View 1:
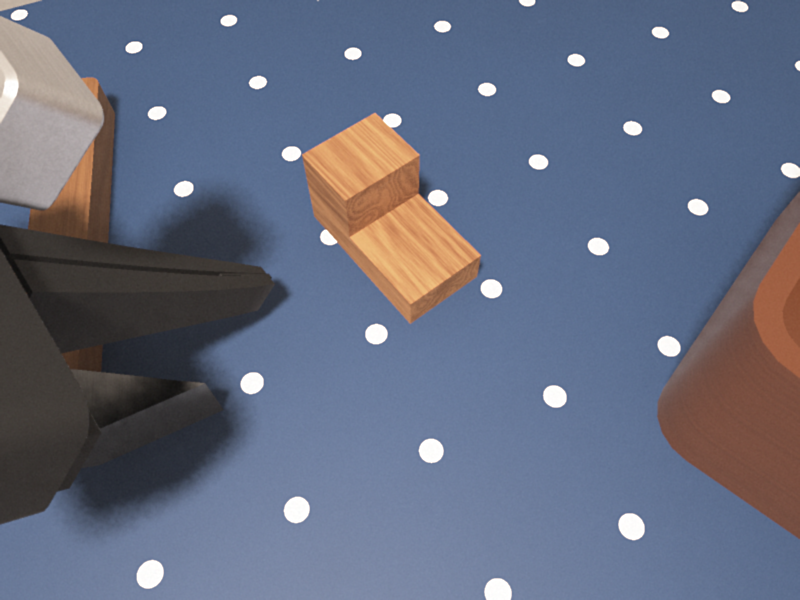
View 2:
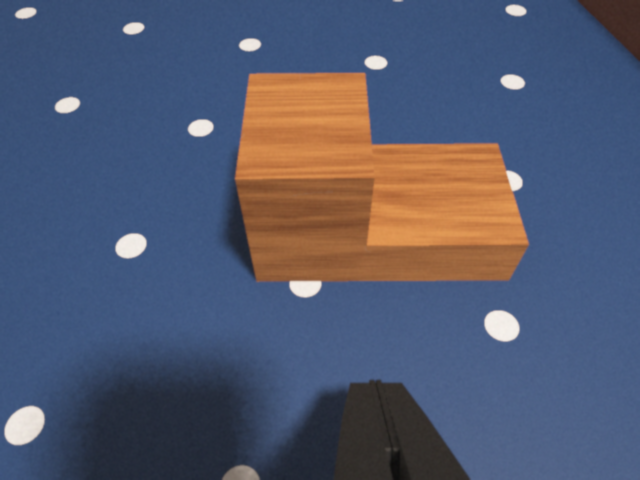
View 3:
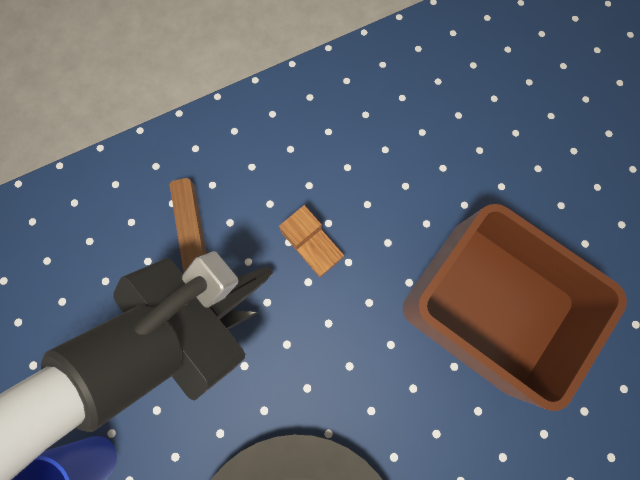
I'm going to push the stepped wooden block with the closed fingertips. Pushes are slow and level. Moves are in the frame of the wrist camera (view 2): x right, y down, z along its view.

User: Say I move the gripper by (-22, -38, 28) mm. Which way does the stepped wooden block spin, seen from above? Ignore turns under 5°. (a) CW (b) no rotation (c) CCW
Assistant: a

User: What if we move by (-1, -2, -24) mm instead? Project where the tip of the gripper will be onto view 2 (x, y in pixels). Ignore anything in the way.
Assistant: (388, 456)

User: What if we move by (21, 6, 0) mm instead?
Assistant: (480, 440)
